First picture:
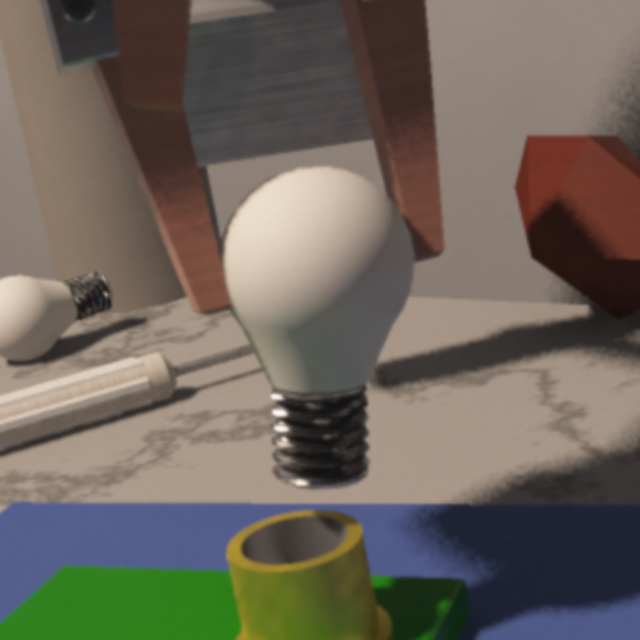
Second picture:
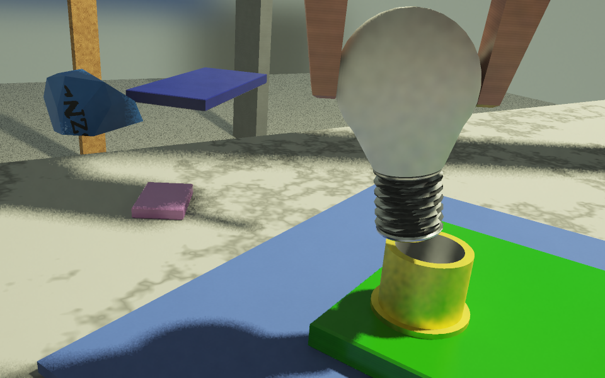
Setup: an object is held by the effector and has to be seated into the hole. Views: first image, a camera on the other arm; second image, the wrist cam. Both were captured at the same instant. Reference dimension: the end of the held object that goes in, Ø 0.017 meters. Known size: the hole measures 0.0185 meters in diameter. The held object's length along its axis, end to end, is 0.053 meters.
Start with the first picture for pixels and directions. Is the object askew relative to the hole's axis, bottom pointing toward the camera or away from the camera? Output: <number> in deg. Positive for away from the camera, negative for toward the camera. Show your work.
If it were straight, the object would be seen about 68° from end-on
It's seen about 70° from end-on
Its rear end leans 70 - 68 = 2° away from the camera, so its bottom points toward the camera
Answer: -2
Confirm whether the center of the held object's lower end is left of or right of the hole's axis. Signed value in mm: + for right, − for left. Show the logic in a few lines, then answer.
Bottom at (321, 473), hole at (293, 539)
Gap along the axis ≈ 7.8 mm
Pushed straight in, it lands at (329, 514)
Its miss has a component of 39.3 px right
Scale that way ≈ 5.82 px/mm
Offset = 39.3 / 5.82 = 6.8 mm
Answer: 6.8
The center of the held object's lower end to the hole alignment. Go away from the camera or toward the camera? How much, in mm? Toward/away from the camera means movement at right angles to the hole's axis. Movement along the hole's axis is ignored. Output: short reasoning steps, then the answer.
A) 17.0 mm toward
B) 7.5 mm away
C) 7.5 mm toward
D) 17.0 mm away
The first picture: bottom at (321, 473), hole at (293, 539)
The second picture: bottom at (408, 228), hole at (429, 246)
Let g be the gap along the axis, d the offset away from the first picture's camera, and s the offset to the right in the first picture
s ≈ 6.7 mm
In the first picture it looks 10.1 mm out along the axis: 0.91 g + 0.41 d - 0.01 s = 10.1
In the second picture it looks 3.5 mm out along the axis: 0.9 g - 0.42 d - 0.05 s = 3.5
Solving: g = 7.8 mm, d = 7.5 mm
Answer: C
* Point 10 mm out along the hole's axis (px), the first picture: (283, 485)
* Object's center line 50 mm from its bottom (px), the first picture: (313, 185)
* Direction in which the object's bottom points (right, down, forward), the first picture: [0.05, 0.97, 0.23]
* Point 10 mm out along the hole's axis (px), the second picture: (435, 212)
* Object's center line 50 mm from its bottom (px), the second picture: (404, 21)
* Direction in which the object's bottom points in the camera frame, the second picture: [0.09, 0.93, 0.36]
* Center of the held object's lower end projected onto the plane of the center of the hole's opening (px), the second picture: (404, 256)
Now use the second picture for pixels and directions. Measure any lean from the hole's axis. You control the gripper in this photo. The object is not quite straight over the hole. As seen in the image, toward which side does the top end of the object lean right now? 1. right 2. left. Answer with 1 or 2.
2
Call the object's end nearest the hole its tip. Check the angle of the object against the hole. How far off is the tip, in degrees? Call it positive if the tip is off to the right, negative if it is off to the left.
+9°
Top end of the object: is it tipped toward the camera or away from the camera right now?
toward
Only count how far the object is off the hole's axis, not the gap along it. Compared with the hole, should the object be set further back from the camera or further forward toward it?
Further back
